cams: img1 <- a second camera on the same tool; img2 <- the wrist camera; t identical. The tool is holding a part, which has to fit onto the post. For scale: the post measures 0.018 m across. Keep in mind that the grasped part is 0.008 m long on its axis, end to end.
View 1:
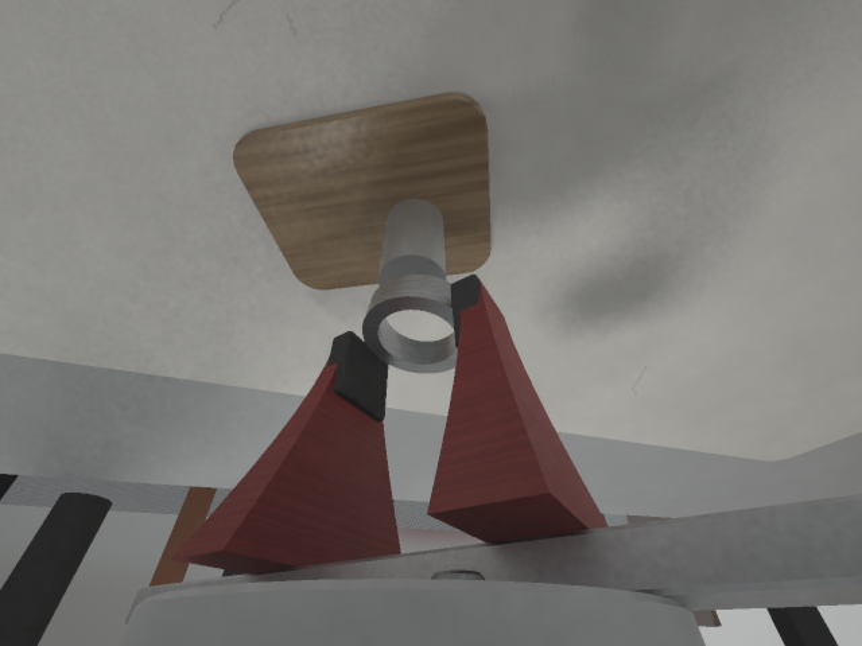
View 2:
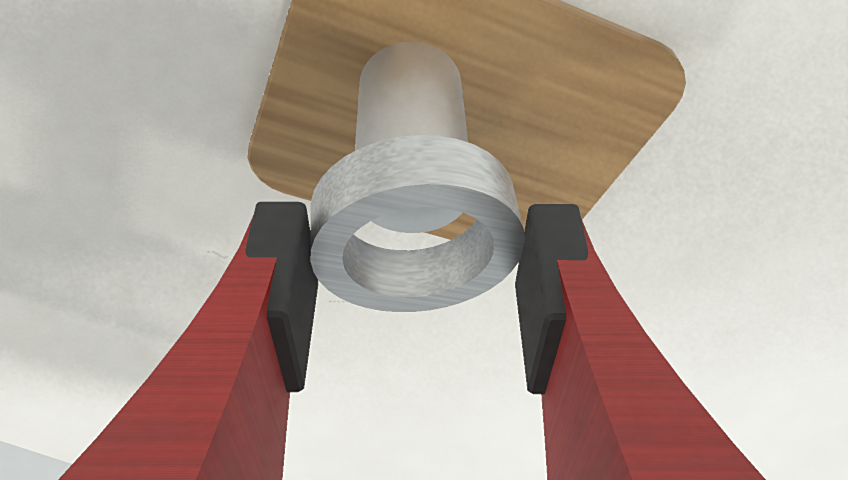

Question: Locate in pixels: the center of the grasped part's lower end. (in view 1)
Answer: [421, 316]
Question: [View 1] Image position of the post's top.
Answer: [412, 282]
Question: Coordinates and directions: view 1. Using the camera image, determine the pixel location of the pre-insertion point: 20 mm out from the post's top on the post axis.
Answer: [409, 340]
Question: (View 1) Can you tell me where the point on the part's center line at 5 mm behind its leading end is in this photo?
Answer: [419, 329]
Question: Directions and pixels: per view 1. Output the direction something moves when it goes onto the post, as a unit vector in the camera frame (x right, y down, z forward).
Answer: [0.02, -0.75, 0.66]
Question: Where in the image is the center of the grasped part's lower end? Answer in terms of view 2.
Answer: [412, 207]
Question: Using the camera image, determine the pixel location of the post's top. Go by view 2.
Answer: [412, 191]
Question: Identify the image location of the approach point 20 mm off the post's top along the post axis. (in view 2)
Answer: [414, 297]
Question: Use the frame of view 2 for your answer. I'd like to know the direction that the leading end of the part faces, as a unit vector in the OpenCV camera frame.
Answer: [-0.10, -0.80, 0.60]
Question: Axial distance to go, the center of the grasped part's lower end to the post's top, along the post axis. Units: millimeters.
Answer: 8 mm
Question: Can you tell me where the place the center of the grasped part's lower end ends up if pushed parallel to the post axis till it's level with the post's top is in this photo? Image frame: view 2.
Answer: [412, 166]
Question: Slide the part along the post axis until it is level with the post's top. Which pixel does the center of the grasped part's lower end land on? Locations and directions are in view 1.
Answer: [422, 293]
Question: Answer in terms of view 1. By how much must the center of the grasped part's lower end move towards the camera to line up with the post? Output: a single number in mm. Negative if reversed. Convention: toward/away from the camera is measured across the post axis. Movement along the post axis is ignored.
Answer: 4
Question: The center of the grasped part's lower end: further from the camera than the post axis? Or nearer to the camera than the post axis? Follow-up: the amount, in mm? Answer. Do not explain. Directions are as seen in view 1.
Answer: further, 4 mm
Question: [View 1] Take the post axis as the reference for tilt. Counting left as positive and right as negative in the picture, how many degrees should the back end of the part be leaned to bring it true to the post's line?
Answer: -7°
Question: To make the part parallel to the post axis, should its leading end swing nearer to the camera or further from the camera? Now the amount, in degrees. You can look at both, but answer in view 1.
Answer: nearer, 3°
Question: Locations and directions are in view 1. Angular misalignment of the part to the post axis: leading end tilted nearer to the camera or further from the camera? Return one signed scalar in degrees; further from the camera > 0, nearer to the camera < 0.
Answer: 3
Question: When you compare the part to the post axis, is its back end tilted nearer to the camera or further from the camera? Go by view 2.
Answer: further
